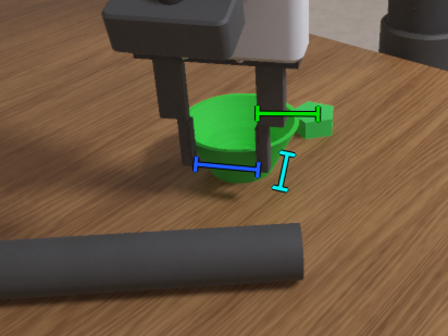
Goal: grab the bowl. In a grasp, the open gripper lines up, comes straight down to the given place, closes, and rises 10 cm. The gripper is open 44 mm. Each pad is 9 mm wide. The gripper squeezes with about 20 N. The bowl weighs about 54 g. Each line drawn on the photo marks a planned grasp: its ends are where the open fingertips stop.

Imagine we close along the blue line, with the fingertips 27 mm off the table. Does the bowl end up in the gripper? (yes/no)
no
